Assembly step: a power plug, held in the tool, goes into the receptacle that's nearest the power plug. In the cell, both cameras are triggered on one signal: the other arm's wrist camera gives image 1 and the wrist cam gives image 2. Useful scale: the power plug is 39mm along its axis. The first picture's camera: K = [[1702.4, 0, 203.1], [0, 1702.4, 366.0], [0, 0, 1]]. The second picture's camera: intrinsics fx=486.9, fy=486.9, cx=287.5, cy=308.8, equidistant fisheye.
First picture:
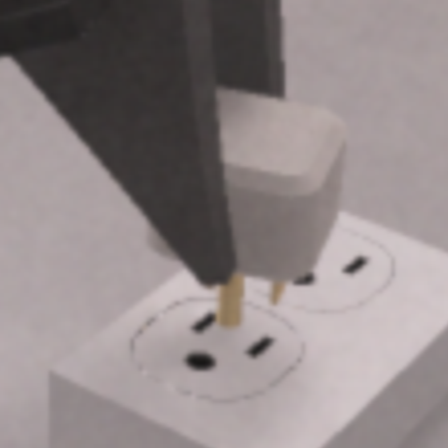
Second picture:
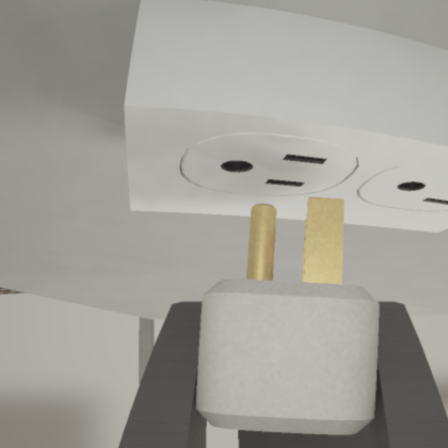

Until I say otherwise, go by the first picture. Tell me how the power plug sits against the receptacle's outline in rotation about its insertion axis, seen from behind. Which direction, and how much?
Counterclockwise, 17 degrees
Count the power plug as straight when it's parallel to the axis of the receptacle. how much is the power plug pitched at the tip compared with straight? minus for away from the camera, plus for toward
-3°
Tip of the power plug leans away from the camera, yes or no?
Yes
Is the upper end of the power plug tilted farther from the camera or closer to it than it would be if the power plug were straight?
closer
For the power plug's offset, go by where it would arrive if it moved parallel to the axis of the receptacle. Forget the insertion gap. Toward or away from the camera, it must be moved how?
Toward the camera
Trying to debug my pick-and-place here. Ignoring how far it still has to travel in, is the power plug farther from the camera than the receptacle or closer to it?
Farther
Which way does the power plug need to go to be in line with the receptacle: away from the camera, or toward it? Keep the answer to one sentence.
It needs to go toward the camera.
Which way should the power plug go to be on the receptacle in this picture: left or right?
left
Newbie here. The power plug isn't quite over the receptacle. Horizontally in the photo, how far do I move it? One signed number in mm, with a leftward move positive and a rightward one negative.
+3.2 mm
